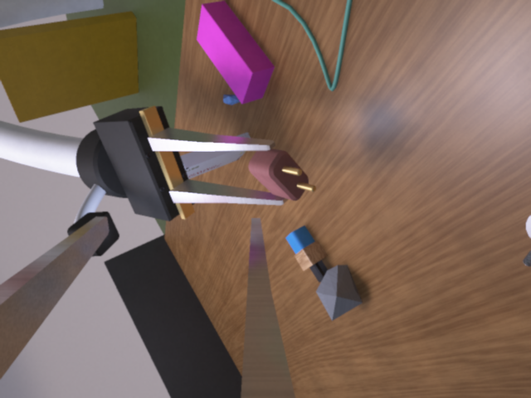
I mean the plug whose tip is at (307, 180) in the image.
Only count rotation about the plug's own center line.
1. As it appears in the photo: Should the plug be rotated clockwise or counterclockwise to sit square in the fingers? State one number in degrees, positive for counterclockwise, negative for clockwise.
-29
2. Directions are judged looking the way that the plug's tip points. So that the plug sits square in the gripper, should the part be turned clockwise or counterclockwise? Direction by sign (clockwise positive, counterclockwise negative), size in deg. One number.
-29
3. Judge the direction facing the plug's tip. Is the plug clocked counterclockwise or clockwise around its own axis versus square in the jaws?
Counterclockwise
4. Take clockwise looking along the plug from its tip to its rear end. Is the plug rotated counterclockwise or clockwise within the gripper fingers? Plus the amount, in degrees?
Counterclockwise, 29°
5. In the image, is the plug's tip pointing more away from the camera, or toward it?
Toward
